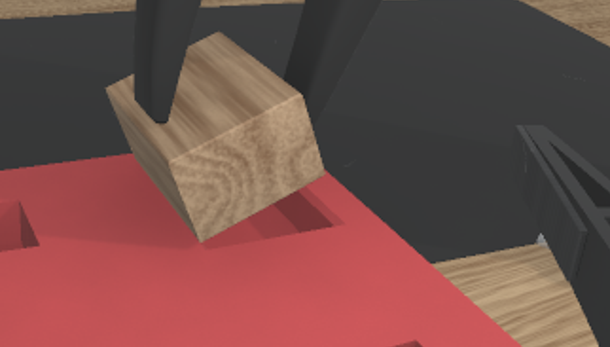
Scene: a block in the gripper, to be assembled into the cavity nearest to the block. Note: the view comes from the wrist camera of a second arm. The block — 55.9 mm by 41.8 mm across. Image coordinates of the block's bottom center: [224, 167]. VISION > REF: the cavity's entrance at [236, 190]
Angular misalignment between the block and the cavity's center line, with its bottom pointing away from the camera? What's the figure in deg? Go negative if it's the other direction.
+10.4
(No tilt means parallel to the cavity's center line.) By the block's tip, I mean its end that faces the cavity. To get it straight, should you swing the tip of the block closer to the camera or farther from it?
closer
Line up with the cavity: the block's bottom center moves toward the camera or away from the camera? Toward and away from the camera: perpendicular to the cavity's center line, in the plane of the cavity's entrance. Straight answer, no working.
away
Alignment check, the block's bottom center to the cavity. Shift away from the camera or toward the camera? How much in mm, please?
away, 4.9 mm
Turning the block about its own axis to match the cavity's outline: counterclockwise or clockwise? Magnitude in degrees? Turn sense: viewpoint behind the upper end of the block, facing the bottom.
clockwise, 0.5 degrees
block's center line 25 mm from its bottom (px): [200, 102]
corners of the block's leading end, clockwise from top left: [137, 159], [243, 105], [323, 175], [202, 242]
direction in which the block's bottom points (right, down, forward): [0.30, 0.80, 0.53]
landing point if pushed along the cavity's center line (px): [222, 197]
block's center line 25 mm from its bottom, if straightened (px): [229, 92]
